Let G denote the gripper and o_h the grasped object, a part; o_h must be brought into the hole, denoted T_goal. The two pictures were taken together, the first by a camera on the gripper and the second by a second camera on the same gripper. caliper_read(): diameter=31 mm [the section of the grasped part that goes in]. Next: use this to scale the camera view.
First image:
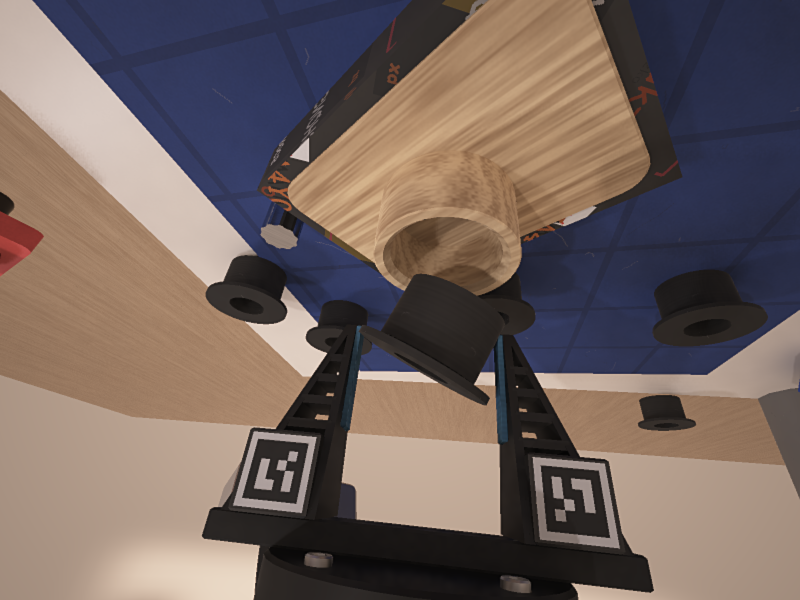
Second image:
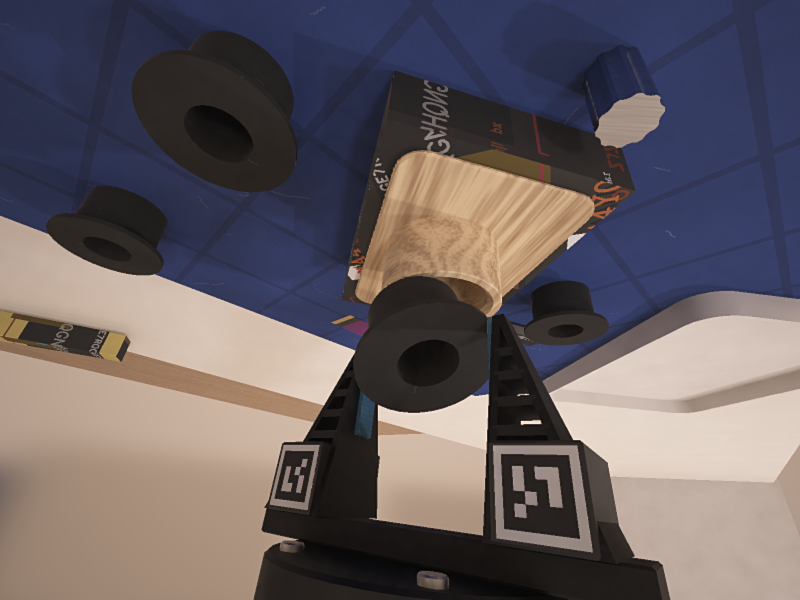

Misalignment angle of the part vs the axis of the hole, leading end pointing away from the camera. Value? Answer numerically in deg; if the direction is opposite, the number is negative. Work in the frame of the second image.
27
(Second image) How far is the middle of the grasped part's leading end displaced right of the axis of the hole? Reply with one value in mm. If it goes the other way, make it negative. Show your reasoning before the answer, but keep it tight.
Leading end at (414, 316), hole at (439, 304)
Gap along the axis ≈ 7.9 mm
Pushed straight in, it lands at (415, 295)
Its miss has a component of 24.8 px left
Scale that way ≈ 2.86 px/mm
Offset = 24.8 / 2.86 = 8.7 mm
=> -8.7
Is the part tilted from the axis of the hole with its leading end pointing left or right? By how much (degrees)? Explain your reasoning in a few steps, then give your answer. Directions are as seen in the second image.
Leading end at (414, 316)
20 mm back along its center line: (426, 357)
If it were straight, that would be at (410, 374)
The difference has a component of 15.8 px right
At about 3.37 px/mm, that's 15.8 / 3.37 = 4.7 mm
Its rear end leans asin(4.7 / 20) = 14° that way, so its leading end points left
=> Left, 14 degrees
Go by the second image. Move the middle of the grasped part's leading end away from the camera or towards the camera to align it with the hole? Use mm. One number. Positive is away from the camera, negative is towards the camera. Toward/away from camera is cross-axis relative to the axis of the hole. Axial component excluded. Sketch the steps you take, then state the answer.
The second image: leading end at (414, 316), hole at (439, 304)
The first image: leading end at (456, 302), hole at (445, 262)
Let g be the gap along the axis, d the offset away from the second image's camera, and s the offset to the right in the second image
s ≈ -8.7 mm
In the second image it looks 4.2 mm out along the axis: 0.88 g + 0.47 d + 0.02 s = 4.2
In the first image it looks 12.1 mm out along the axis: 0.79 g - 0.5 d - 0.35 s = 12.1
Solving: g = 7.9 mm, d = -5.6 mm
=> 5.6
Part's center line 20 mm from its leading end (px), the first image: (424, 360)
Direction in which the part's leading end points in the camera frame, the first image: [0.50, -0.84, 0.20]
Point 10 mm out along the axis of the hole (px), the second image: (439, 330)
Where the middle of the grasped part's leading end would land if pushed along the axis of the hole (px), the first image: (456, 281)
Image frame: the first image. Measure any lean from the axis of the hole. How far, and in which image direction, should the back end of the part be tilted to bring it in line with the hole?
27° to the right
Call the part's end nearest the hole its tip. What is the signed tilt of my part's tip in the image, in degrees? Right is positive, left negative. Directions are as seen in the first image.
27°
